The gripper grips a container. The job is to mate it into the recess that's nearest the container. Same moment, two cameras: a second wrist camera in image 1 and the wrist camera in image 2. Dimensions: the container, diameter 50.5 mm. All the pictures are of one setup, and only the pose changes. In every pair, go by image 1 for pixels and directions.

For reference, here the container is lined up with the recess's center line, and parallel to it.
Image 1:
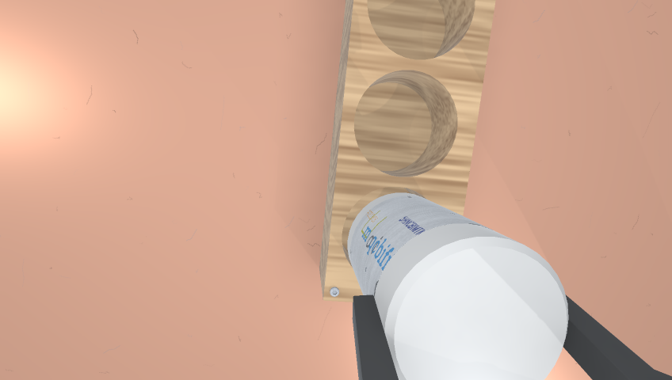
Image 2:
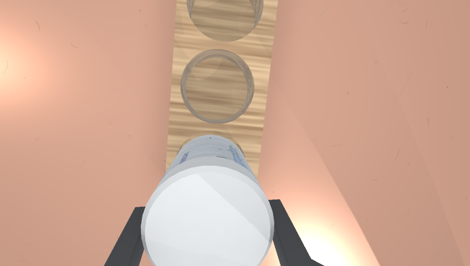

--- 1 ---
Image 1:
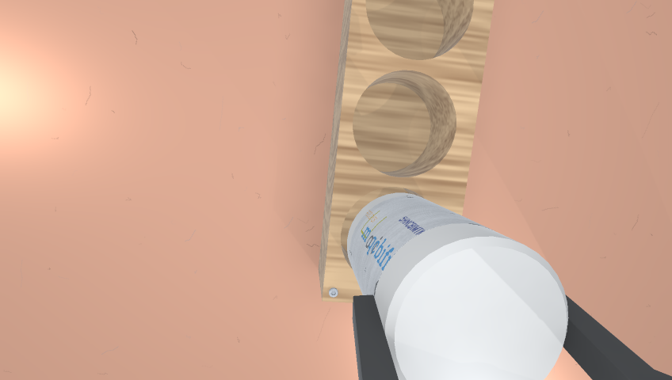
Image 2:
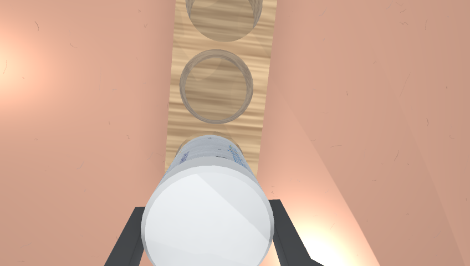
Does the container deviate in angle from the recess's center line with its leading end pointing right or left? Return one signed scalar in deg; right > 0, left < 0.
-0.3
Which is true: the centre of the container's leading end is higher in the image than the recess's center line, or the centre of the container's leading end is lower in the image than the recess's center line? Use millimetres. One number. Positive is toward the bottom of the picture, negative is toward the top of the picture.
0.0
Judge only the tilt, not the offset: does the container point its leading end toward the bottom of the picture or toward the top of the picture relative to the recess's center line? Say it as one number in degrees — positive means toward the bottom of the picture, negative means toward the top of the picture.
-0.1
